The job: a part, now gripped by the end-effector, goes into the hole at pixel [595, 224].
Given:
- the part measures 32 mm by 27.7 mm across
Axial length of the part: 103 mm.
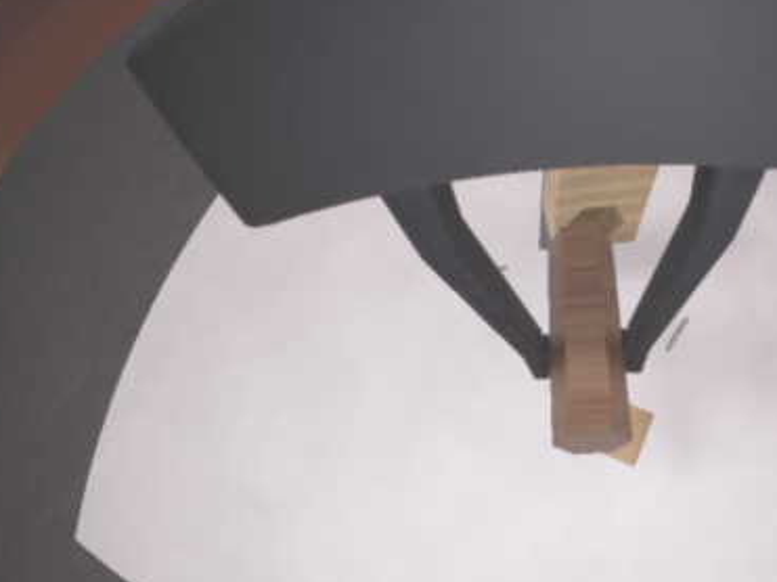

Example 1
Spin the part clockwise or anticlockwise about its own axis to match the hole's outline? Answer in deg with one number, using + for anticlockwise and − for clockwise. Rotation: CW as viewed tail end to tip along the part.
-8

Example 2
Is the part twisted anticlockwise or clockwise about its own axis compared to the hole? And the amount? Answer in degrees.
8 degrees anticlockwise

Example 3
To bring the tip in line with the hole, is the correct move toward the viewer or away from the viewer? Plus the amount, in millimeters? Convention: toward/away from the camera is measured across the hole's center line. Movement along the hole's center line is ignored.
30.1 mm away

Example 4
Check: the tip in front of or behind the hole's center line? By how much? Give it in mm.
30.1 mm in front

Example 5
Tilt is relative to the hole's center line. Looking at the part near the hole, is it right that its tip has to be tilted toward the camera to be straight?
Yes

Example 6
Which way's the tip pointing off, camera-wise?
Away from the camera.

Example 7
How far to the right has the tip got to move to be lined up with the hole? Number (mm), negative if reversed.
10.8

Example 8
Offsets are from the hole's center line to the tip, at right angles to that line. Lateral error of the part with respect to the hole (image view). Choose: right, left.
Left

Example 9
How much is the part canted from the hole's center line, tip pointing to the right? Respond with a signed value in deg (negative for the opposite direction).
8

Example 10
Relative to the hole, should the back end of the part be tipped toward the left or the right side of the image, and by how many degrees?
Toward the right side, 8 degrees

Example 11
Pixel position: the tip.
(579, 243)

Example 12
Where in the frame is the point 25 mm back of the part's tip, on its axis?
(582, 283)

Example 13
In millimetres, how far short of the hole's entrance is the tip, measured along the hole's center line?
31.6 mm

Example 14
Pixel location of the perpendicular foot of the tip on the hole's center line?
(608, 268)
